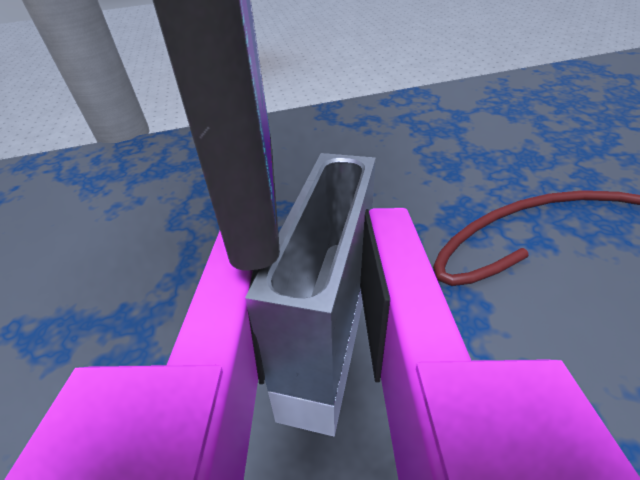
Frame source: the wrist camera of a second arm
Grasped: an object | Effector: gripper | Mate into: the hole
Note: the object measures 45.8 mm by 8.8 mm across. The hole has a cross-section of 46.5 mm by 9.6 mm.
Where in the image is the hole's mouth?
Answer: (324, 212)
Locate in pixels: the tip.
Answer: (254, 192)
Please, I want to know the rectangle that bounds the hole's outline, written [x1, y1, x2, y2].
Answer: [270, 159, 362, 294]
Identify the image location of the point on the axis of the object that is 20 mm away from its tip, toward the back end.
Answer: (235, 98)
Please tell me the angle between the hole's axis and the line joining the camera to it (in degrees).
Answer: 54°
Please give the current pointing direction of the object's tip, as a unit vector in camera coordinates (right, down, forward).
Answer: [0.05, 0.74, 0.67]
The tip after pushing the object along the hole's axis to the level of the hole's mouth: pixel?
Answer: (256, 205)
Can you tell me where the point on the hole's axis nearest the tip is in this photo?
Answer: (324, 198)
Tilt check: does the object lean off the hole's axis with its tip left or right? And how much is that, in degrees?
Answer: Right, 1°
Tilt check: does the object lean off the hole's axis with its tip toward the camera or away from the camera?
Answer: Away
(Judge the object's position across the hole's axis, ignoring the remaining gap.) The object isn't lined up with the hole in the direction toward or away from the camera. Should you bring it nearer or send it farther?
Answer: Nearer
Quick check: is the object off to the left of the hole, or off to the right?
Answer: It's off to the left.
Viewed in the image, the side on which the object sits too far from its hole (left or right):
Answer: Left
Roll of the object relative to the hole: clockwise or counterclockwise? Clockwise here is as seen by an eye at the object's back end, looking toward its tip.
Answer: Counterclockwise
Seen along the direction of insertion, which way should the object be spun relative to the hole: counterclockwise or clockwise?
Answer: It should be spun clockwise.
